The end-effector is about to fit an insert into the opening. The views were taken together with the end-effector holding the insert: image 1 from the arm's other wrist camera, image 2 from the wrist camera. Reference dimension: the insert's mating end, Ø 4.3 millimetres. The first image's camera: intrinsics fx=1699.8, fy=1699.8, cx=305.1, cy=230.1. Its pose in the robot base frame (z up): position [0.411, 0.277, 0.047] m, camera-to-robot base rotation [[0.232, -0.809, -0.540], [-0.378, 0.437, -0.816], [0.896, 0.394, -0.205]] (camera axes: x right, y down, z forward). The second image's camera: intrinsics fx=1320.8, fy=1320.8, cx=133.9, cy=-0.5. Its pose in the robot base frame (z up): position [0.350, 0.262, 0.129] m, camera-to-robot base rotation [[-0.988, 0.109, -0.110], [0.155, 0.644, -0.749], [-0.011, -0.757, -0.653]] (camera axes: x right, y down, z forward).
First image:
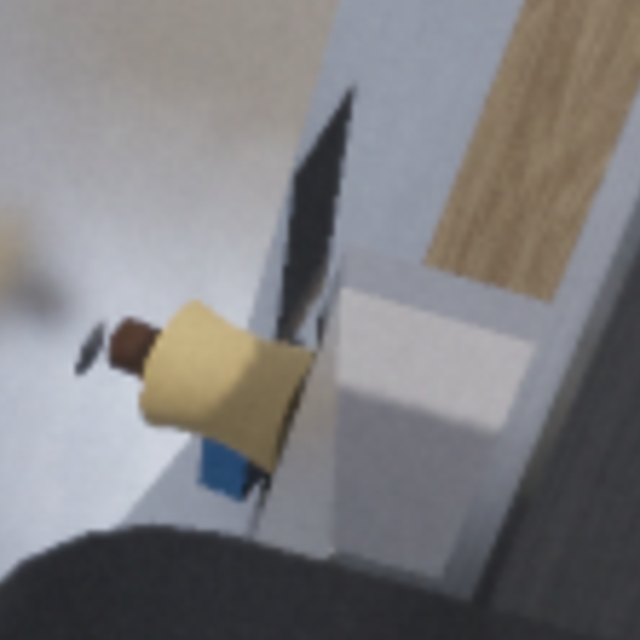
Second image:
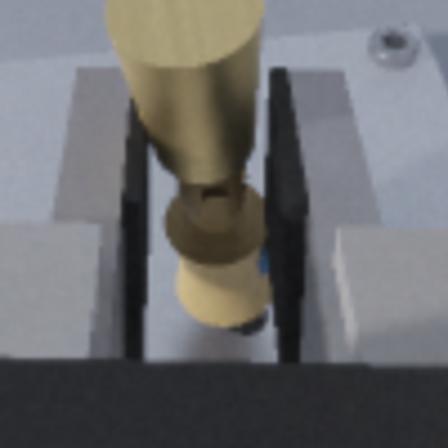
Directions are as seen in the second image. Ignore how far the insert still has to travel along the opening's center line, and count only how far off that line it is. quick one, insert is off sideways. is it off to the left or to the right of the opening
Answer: to the left

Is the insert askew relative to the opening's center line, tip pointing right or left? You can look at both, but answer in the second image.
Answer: right

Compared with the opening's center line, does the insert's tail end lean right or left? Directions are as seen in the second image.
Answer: left

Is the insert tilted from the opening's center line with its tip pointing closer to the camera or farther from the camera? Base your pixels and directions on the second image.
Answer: farther

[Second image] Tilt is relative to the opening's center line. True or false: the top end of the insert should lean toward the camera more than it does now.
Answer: False

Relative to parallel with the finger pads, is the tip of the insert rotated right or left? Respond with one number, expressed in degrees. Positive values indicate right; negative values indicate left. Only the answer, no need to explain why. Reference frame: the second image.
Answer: 7
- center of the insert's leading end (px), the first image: (119,341)
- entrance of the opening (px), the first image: (91,348)
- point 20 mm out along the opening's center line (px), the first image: (315,453)
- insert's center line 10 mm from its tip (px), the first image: (229,385)
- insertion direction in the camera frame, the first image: [-0.90, -0.39, 0.20]
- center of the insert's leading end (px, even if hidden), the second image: (229,305)
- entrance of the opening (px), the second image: (245,315)
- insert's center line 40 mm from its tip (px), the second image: (193,71)
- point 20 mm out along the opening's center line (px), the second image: (254,196)
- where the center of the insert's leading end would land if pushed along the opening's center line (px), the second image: (229,317)
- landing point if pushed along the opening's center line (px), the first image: (95,330)

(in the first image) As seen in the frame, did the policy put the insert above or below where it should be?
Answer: Above

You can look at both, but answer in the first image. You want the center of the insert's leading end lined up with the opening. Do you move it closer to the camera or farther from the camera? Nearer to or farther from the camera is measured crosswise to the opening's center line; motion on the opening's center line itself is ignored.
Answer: farther

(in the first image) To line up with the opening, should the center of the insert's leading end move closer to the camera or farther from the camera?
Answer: farther

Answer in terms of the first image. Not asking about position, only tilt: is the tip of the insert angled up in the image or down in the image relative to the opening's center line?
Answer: down

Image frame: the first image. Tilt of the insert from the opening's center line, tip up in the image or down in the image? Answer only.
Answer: down
